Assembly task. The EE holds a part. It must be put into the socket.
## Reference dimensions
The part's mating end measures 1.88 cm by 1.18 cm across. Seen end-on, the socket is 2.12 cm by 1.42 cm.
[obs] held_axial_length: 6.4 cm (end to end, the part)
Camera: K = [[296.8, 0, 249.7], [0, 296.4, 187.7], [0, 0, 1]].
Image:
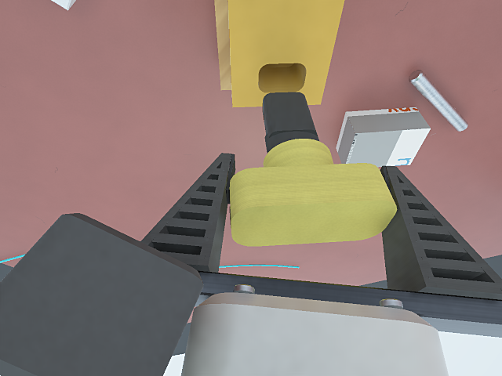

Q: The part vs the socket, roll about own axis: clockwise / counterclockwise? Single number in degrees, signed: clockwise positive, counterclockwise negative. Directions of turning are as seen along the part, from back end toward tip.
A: 0

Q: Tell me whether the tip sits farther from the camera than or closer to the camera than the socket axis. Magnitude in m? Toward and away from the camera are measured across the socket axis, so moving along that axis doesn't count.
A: 0.007 m farther

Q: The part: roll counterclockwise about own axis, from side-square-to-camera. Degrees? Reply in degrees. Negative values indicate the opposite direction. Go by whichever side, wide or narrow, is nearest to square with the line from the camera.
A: -17

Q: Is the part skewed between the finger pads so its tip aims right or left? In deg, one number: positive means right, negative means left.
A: -9
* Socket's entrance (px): (281, 78)
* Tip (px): (283, 103)
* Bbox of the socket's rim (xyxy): [258, 63, 306, 92]
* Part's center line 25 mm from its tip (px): (292, 141)
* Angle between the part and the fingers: 10°
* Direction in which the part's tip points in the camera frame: [-0.07, -0.78, 0.63]
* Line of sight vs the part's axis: 36°
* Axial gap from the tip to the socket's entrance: 0.009 m
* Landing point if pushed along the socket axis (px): (280, 92)
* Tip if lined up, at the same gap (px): (284, 89)
